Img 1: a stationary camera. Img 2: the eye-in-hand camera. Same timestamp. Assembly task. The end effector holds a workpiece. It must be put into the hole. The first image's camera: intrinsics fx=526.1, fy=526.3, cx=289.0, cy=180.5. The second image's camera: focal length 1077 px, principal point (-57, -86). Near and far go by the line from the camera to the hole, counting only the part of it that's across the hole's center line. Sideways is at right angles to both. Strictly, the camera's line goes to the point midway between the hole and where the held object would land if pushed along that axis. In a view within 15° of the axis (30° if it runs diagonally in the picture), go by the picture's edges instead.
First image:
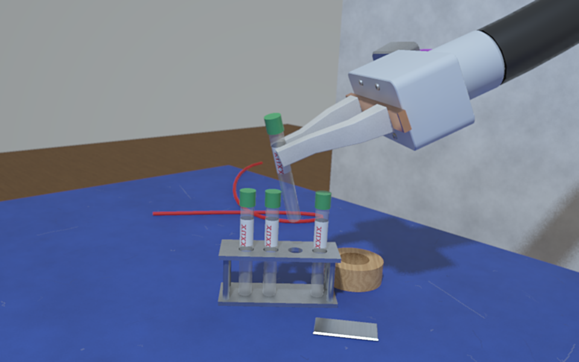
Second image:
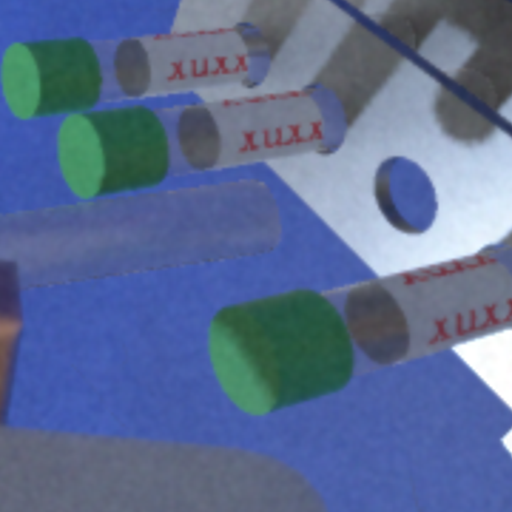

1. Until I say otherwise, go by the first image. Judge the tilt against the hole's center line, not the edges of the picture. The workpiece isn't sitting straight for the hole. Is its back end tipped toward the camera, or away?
Toward
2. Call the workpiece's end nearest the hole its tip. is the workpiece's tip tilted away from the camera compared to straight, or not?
yes
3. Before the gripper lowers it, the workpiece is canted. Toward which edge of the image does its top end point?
Left
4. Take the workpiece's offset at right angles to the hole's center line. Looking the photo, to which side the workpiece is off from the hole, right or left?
Left
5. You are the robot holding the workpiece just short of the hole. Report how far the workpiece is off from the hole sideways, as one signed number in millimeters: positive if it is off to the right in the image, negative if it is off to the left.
-1.8 mm
